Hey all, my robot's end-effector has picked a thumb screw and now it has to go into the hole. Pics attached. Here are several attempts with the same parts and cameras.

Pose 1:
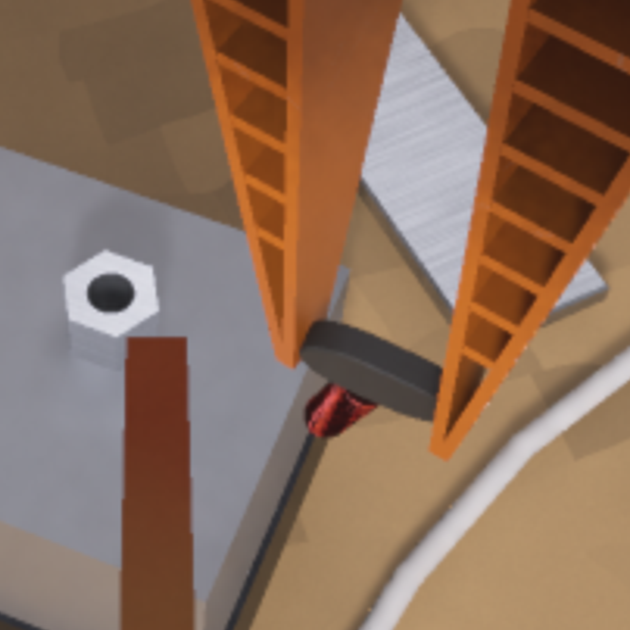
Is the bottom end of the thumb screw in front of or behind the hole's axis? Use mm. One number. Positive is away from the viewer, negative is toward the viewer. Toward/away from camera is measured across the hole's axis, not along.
-16.6
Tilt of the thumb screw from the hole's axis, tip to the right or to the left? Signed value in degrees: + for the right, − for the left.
-8
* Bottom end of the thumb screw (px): (325, 416)
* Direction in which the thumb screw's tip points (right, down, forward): [-0.12, 0.27, 0.95]

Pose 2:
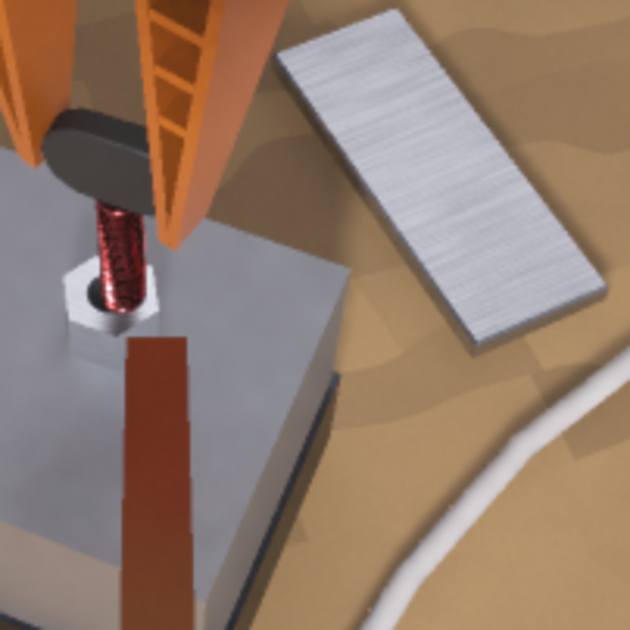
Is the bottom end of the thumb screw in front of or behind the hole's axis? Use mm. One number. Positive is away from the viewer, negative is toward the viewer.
-3.0
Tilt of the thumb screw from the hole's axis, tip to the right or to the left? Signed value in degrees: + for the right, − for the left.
2
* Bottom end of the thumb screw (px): (124, 295)
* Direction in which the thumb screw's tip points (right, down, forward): [0.02, 0.57, 0.82]

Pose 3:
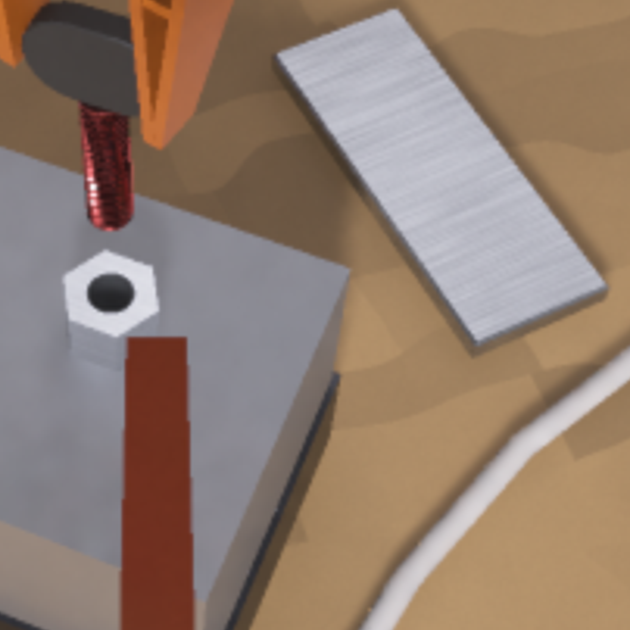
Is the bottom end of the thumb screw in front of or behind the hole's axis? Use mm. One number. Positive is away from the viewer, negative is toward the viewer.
-0.2
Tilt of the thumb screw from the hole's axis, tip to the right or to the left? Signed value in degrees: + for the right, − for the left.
2
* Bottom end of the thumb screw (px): (110, 213)
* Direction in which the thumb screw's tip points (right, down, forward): [0.03, 0.60, 0.80]
